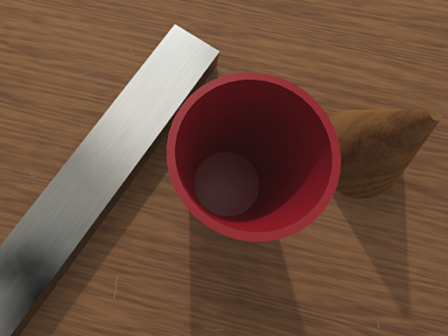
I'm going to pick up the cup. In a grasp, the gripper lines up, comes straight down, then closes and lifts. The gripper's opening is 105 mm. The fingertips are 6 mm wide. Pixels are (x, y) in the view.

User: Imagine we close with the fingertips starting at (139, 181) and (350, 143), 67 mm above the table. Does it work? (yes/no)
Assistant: yes
